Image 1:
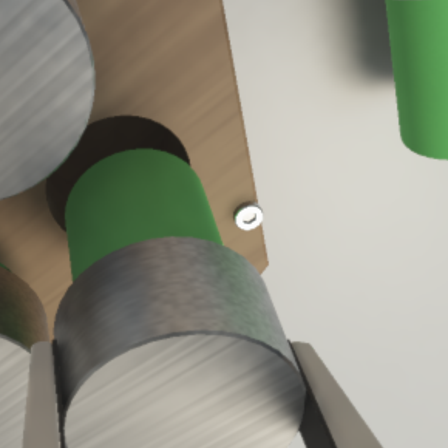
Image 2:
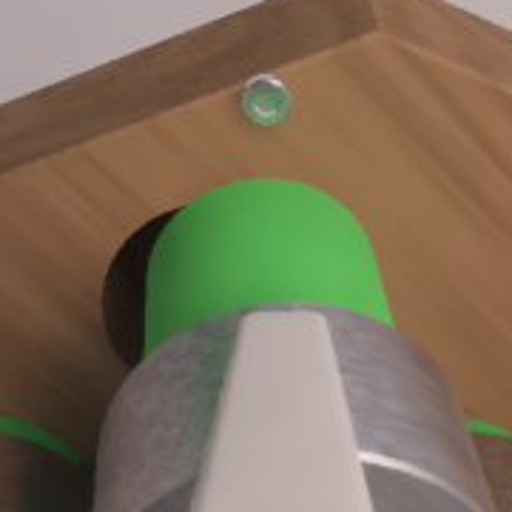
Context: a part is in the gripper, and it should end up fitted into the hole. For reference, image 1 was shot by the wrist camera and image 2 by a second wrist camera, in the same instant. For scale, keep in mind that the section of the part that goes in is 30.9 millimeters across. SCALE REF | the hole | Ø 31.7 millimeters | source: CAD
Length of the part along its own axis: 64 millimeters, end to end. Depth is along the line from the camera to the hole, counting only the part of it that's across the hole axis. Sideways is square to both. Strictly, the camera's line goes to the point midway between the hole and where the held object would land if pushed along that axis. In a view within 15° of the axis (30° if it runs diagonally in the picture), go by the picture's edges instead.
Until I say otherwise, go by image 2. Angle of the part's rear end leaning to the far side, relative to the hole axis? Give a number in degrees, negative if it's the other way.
+1
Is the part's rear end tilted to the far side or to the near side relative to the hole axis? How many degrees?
1° to the far side
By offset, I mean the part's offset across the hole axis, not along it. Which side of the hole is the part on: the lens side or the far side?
the lens side
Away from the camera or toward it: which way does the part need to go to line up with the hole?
away
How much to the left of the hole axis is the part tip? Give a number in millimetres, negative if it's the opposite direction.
-6.0
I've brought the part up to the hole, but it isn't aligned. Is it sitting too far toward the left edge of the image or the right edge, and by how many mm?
The right edge, 6.0 mm
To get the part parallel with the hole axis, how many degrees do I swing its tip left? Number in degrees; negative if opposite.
-3
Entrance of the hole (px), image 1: [118, 185]
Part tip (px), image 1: [135, 212]
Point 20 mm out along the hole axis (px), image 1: [132, 233]
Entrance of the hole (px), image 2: [217, 308]
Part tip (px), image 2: [262, 283]
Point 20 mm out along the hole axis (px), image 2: [214, 388]
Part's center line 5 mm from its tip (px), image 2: [264, 302]
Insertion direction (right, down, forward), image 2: [-0.03, -0.49, 0.87]
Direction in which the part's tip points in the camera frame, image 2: [-0.08, -0.51, 0.86]
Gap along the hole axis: 1.0 mm
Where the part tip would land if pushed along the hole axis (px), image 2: [261, 279]
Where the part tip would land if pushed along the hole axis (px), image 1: [134, 210]
